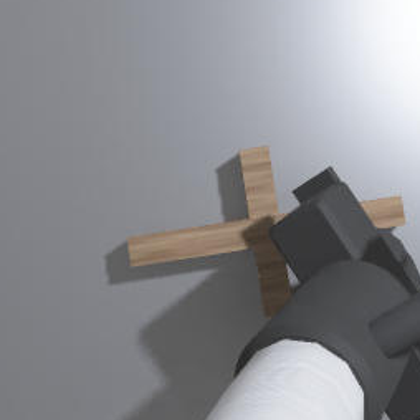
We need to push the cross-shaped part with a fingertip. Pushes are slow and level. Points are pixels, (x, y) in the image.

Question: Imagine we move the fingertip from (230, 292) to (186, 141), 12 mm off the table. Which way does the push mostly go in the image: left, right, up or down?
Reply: up

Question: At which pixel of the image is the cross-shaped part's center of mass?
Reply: (266, 230)

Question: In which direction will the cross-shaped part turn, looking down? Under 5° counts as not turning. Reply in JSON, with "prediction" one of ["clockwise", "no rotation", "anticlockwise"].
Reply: {"prediction": "clockwise"}
